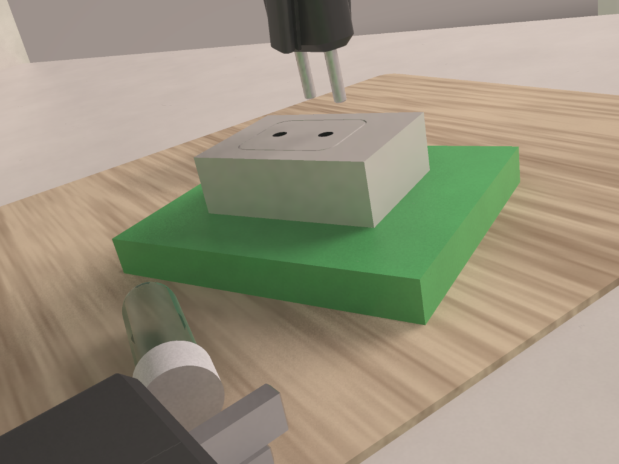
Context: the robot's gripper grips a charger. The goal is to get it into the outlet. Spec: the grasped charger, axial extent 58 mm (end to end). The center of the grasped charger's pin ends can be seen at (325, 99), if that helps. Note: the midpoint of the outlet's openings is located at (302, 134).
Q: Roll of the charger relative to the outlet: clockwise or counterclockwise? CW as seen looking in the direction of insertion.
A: clockwise
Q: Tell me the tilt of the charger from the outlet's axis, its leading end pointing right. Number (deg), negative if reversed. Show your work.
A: Leading end at (325, 99)
30 mm back along its center line: (306, 11)
If it were straight, that would be at (310, 11)
The difference has a component of 3.8 px left
At about 3.03 px/mm, that's 3.8 / 3.03 = 1.3 mm
Its top leans asin(1.3 / 30) = 2° that way, so its leading end points right
Answer: +2
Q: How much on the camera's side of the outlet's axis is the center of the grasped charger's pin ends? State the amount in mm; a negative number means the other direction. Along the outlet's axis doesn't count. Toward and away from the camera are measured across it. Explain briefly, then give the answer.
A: Leading end at (325, 99), outlet at (302, 134)
Gap along the axis ≈ 8.5 mm
Pushed straight in, it lands at (329, 123)
Its miss has a component of 6.0 px away from the camera
Scale that way ≈ 0.79 px/mm
Offset = 6.0 / 0.79 = 7.6 mm
Answer: -7.6
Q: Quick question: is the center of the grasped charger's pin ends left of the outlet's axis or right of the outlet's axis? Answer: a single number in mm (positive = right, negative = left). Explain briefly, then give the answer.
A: Leading end at (325, 99), outlet at (302, 134)
Gap along the axis ≈ 8.5 mm
Pushed straight in, it lands at (329, 123)
Its miss has a component of 28.7 px right
Scale that way ≈ 2.85 px/mm
Offset = 28.7 / 2.85 = 10.1 mm
Answer: +10.1
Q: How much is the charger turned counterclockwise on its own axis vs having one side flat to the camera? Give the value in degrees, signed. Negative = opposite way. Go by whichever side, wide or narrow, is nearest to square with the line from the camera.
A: +31
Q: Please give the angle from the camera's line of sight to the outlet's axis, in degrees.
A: 74°
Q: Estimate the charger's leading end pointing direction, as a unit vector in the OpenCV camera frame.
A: [0.22, 0.89, 0.41]
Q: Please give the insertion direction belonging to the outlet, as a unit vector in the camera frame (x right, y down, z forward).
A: [0.18, 0.89, 0.43]
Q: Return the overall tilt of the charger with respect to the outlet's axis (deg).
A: 3°
